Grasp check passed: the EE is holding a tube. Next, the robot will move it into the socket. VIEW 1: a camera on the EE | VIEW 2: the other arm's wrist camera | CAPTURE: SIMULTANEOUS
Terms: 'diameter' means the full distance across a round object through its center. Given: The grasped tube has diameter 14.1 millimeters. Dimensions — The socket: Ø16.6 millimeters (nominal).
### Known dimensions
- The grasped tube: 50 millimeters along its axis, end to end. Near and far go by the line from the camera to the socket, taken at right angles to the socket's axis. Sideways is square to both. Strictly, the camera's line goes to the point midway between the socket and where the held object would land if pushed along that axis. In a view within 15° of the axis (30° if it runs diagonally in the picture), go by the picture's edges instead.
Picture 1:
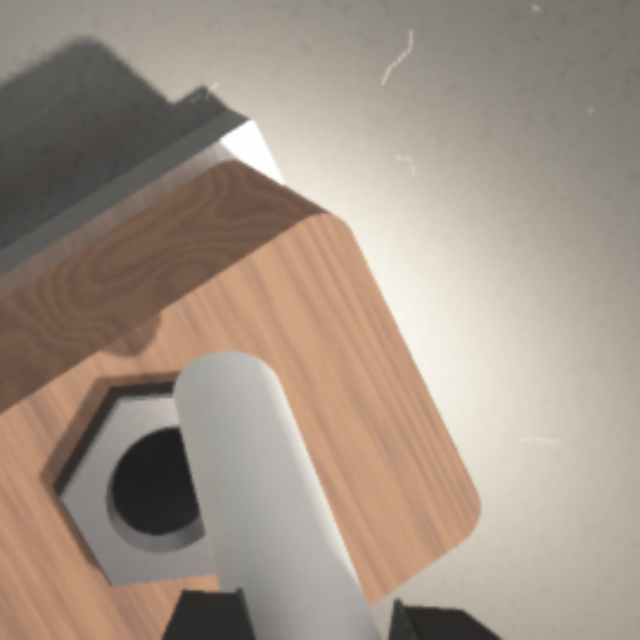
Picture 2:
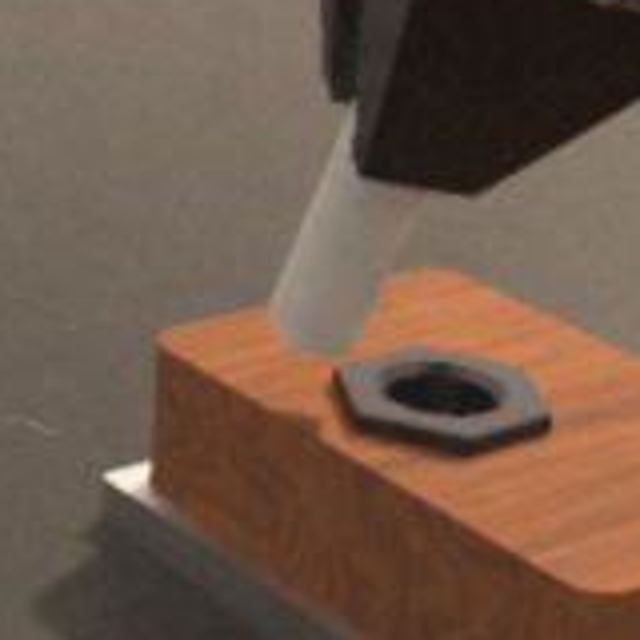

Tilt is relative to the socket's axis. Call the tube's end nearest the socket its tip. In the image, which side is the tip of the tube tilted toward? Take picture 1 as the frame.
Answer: Right
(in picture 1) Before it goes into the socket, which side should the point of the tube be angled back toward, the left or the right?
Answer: It should be angled back toward the left.
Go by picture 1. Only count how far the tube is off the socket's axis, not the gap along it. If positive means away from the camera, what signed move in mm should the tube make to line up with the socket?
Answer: +13.5 mm
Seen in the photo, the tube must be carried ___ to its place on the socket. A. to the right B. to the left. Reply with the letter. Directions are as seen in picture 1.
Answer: B
